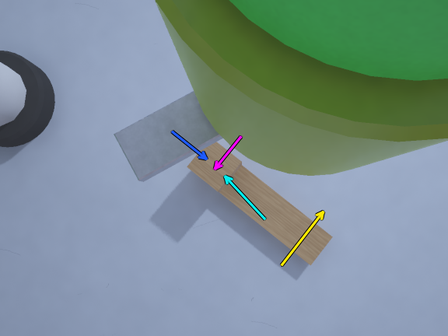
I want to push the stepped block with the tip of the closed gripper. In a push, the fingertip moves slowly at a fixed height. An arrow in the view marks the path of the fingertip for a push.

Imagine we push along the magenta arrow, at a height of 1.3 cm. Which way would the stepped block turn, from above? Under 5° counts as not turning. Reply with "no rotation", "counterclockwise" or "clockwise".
counterclockwise
